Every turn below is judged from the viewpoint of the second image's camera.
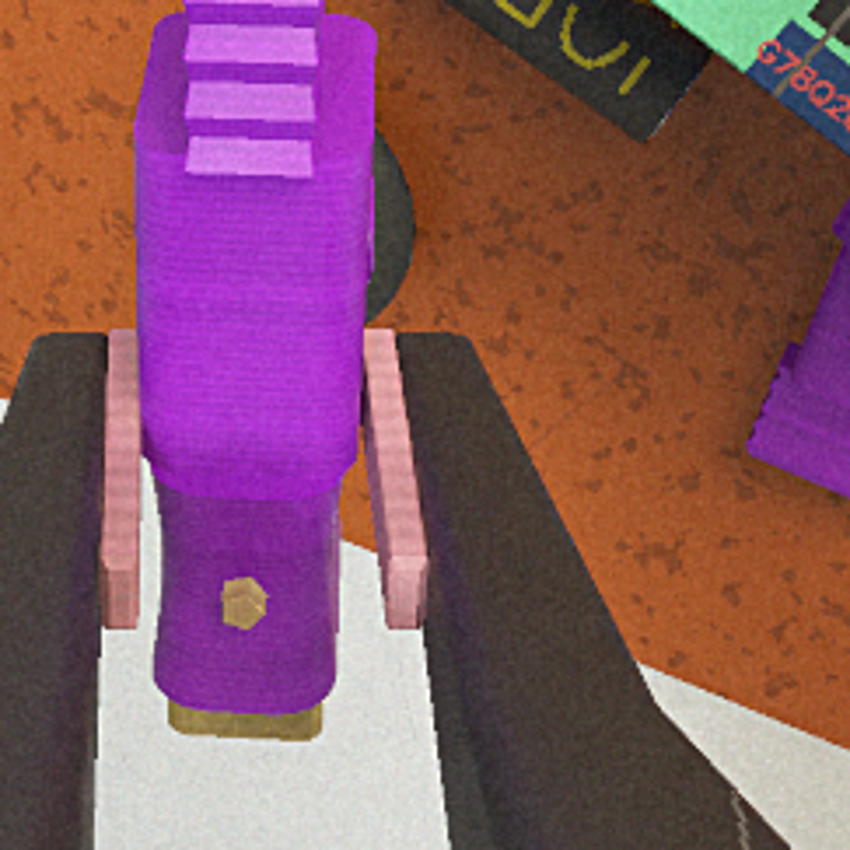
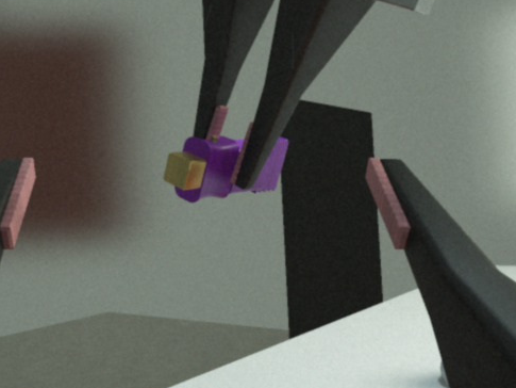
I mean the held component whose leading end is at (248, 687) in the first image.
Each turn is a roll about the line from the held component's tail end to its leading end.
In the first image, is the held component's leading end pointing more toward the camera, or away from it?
Away
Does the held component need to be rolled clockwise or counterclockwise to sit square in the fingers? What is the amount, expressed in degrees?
5° clockwise
